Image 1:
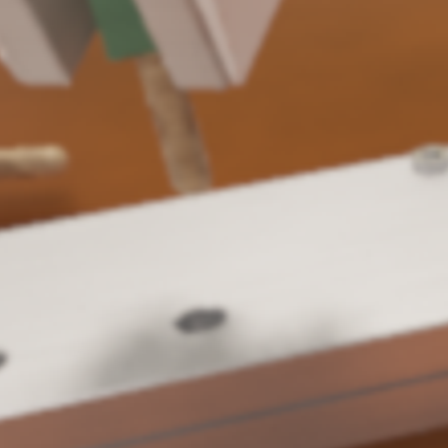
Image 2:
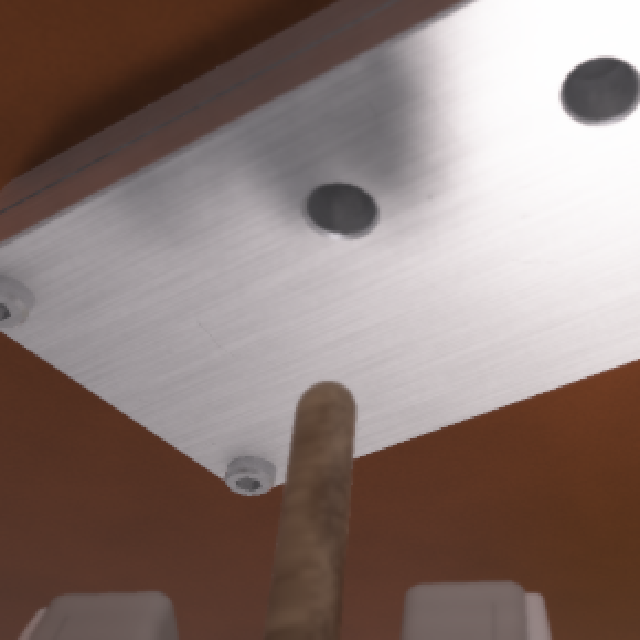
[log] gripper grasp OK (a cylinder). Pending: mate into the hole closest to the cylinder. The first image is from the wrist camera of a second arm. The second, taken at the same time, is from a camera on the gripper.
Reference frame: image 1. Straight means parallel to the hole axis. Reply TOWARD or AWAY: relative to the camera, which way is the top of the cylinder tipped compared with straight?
AWAY
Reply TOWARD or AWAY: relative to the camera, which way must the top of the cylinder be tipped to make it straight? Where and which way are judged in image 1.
TOWARD
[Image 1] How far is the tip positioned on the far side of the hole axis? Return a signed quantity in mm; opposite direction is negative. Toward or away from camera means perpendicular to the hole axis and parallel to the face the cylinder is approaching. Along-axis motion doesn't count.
6.4
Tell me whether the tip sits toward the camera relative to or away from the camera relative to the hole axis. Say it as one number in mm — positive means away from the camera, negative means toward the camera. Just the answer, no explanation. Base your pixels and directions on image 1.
6.4
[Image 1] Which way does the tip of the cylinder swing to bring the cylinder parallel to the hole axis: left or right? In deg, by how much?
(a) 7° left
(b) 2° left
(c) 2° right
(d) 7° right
b
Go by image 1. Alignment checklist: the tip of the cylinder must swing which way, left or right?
left
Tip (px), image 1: [196, 195]
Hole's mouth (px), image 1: [200, 318]
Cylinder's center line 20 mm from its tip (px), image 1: [156, 55]
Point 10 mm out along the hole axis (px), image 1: [185, 254]
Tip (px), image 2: [328, 386]
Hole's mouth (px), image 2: [340, 212]
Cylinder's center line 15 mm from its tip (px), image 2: [309, 569]
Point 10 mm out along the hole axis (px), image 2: [323, 288]
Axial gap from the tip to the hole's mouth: 15.1 mm
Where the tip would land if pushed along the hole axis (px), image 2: [352, 261]
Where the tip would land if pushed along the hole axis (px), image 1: [219, 291]
